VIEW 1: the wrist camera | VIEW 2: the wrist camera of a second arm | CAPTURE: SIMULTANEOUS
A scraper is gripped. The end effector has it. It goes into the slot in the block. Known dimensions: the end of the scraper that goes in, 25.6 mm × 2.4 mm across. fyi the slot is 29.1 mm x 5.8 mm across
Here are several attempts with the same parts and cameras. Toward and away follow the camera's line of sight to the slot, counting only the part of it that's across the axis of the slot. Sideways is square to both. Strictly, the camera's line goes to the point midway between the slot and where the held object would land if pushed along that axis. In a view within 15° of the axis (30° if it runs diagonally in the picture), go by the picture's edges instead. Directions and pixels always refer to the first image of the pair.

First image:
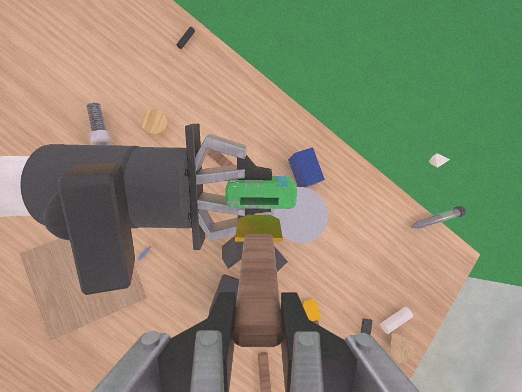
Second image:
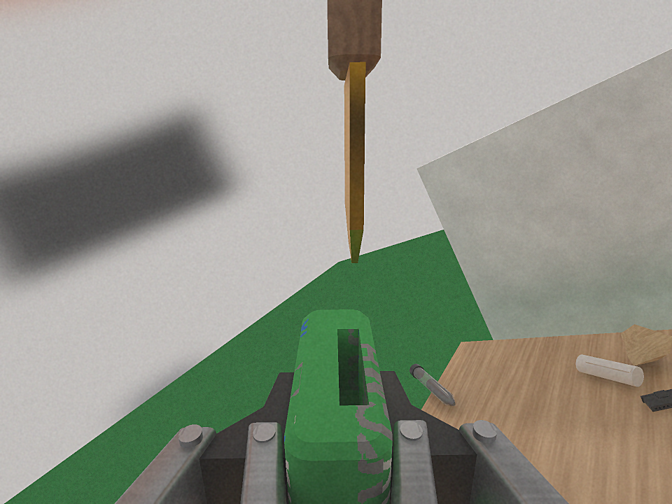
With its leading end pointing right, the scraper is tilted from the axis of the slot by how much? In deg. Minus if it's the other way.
0

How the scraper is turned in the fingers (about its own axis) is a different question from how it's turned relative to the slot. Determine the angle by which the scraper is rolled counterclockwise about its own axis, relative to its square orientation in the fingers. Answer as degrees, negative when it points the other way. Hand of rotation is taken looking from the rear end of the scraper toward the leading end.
0

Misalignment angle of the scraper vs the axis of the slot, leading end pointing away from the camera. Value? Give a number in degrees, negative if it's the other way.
0

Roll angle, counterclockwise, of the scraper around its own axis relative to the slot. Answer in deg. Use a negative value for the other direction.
0
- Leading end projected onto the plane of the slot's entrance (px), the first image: (259, 201)
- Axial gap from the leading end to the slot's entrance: 27 mm

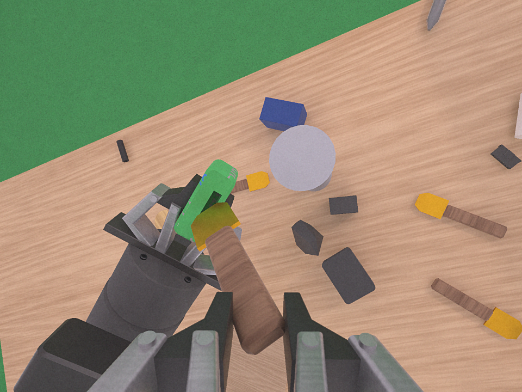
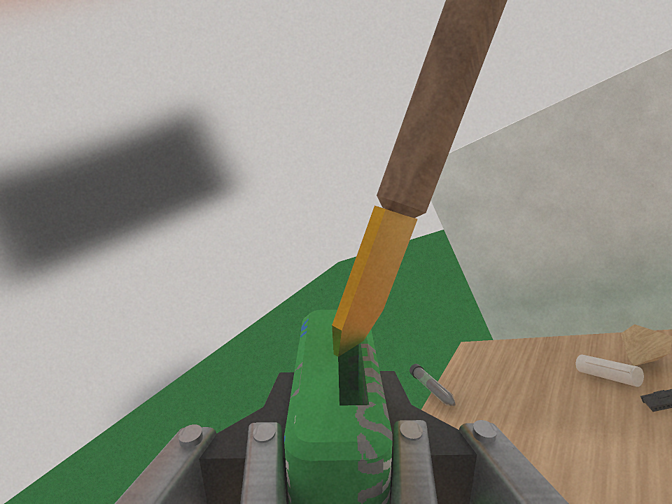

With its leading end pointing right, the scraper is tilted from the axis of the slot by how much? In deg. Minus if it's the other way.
-20

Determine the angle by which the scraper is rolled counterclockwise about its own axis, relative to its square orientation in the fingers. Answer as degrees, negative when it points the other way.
28

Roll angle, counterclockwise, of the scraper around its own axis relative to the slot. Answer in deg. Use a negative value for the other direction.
-30
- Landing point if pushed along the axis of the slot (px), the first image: (208, 208)
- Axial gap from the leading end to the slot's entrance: 2 mm
